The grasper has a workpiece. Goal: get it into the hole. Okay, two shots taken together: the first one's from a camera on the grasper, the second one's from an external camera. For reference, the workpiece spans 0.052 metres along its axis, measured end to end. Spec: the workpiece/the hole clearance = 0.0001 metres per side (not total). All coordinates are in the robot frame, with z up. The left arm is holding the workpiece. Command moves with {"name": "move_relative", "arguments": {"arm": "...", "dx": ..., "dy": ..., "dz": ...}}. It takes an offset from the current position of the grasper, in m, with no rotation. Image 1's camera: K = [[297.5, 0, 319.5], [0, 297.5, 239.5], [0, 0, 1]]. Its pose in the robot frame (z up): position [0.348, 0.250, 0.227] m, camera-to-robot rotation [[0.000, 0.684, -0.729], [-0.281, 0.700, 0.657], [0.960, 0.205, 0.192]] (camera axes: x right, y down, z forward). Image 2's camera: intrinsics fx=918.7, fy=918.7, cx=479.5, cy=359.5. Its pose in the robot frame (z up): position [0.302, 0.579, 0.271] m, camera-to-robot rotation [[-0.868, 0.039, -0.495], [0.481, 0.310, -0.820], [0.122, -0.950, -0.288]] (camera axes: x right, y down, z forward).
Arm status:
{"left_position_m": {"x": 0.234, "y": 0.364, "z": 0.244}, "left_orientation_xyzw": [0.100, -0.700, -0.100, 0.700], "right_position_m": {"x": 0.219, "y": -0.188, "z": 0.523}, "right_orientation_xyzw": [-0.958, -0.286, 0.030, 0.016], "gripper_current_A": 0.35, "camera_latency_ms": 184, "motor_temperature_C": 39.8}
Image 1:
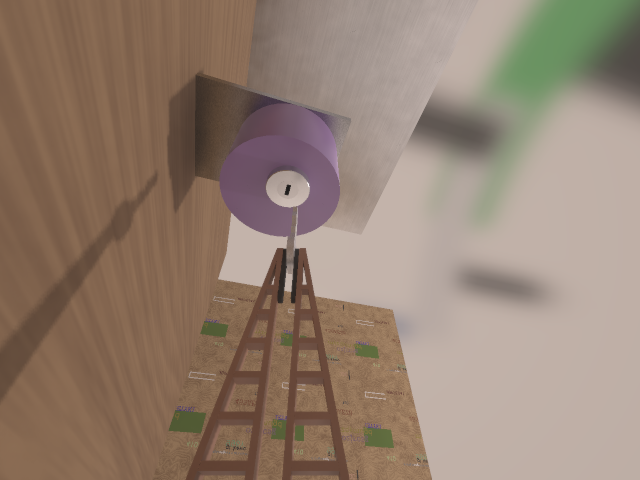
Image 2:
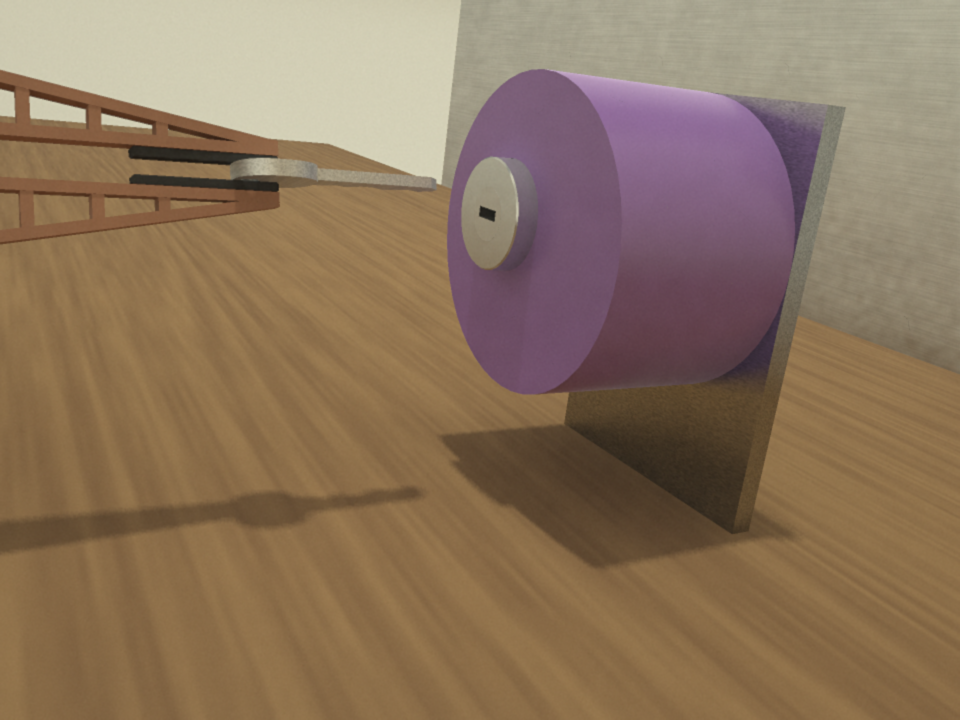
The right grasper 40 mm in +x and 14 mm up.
{"name": "move_relative", "arguments": {"arm": "right", "dx": 0.040, "dy": 0.000, "dz": 0.014}}

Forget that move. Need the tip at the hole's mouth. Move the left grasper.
{"name": "move_relative", "arguments": {"arm": "left", "dx": -0.017, "dy": 0.000, "dz": -0.007}}
